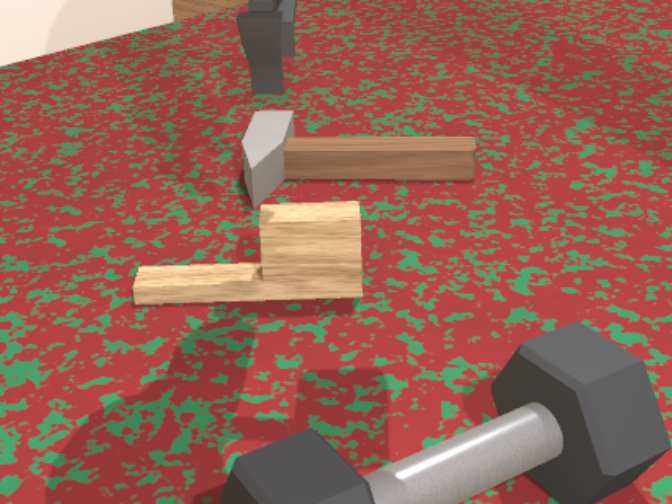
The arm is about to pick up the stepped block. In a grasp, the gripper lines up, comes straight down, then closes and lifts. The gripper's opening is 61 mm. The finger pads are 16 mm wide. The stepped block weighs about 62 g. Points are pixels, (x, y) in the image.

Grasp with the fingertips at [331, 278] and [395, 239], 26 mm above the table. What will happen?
It slips out as the fingers close.
